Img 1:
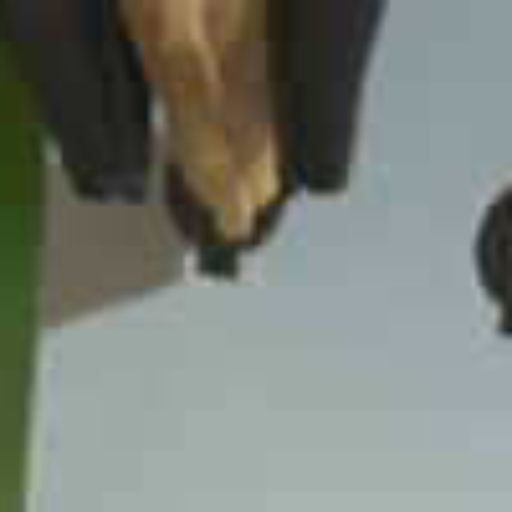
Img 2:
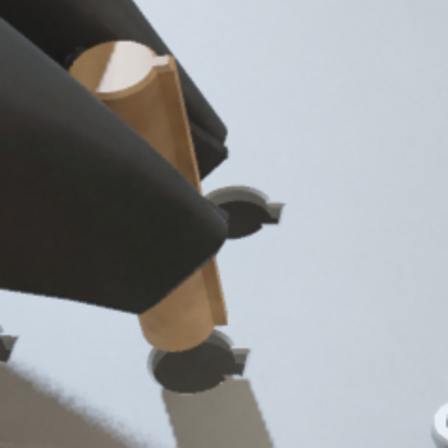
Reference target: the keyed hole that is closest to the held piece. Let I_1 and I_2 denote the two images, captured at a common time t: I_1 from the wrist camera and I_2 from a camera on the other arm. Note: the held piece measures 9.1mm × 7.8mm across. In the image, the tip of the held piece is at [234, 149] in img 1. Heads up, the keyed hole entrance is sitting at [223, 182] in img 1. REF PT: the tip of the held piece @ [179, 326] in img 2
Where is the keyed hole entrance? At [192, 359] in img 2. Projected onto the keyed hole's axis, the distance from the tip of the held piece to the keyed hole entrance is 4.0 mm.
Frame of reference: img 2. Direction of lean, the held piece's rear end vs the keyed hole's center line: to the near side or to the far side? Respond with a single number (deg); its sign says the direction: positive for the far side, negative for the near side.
-1
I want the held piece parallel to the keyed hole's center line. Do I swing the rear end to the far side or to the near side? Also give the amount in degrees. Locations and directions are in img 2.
1° to the far side
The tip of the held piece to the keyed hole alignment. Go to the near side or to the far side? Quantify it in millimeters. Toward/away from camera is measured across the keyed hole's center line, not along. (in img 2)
1.3 mm to the near side
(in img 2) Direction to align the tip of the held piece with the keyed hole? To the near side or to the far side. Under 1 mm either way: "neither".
near side
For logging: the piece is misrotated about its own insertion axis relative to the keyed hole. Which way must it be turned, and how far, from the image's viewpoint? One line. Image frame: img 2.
clockwise 11 degrees
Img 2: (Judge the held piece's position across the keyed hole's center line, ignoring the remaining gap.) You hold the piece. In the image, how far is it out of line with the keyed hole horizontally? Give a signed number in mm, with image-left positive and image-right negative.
+0.6 mm
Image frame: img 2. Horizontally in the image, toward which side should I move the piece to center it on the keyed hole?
The right.
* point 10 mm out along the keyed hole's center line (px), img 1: [212, 135]
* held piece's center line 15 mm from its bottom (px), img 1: [211, 59]
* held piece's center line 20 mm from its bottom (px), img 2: [141, 179]
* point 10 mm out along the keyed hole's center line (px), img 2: [177, 291]
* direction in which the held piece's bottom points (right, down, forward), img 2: [0.10, 0.61, 0.78]
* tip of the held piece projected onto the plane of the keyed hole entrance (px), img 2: [184, 352]
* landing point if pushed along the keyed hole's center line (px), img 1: [238, 168]
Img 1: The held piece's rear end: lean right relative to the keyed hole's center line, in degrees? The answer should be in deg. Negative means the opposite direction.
-2
